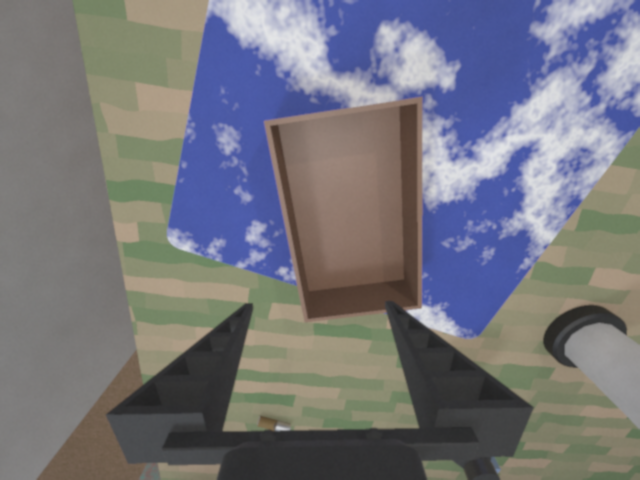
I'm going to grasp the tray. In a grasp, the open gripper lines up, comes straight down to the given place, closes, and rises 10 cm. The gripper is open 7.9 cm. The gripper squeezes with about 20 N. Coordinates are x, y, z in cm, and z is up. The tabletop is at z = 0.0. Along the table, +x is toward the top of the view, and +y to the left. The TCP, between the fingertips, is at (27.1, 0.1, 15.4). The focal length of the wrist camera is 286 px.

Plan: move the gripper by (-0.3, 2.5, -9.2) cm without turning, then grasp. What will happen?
The fingers miss it, and close on air.

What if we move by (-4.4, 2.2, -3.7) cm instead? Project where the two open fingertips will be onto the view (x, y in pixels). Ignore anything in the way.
(240, 323) and (341, 322)

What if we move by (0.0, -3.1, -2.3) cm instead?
(306, 284) and (424, 283)

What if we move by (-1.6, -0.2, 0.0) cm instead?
(258, 327) and (385, 325)

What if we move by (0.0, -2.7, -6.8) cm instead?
(303, 254) and (400, 253)
